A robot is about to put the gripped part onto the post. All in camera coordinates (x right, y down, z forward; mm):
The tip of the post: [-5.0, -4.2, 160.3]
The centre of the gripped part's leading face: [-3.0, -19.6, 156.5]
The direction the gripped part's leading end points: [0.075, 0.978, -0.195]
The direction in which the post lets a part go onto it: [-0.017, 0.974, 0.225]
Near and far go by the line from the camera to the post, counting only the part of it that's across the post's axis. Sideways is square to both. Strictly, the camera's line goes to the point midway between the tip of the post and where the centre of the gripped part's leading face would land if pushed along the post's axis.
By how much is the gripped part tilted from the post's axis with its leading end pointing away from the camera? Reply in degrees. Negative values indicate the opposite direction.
-24
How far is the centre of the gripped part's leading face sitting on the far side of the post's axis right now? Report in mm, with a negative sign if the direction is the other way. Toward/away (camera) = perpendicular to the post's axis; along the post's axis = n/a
0
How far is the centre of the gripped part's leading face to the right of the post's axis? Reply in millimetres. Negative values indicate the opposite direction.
2
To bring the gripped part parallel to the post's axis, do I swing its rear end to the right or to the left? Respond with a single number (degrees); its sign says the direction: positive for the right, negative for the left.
5
